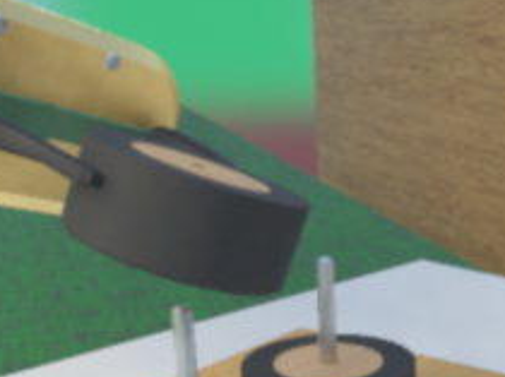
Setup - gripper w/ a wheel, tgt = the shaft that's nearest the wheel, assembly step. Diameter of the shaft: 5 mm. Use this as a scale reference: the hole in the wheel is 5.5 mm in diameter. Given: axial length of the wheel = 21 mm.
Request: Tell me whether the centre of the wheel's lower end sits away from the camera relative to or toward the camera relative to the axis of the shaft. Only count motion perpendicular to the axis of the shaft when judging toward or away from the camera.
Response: Toward

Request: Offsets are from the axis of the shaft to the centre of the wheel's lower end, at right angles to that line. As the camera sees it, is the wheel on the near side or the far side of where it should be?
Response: the near side

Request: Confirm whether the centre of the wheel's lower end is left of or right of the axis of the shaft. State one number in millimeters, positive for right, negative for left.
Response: -0.7

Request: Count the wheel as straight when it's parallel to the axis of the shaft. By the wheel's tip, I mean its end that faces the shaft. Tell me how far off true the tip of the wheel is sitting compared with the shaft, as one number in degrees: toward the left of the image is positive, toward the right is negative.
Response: 21°

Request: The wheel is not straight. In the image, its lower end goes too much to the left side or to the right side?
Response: left
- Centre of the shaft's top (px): (181, 306)
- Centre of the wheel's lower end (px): (174, 255)
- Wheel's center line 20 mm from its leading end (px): (200, 171)
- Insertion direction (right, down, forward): [0.02, 0.95, 0.30]
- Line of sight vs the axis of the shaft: 74°
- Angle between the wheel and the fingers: 90°
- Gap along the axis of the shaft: 14.0 mm
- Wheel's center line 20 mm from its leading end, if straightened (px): (166, 167)
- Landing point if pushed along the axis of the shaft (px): (179, 313)
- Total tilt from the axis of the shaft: 22°
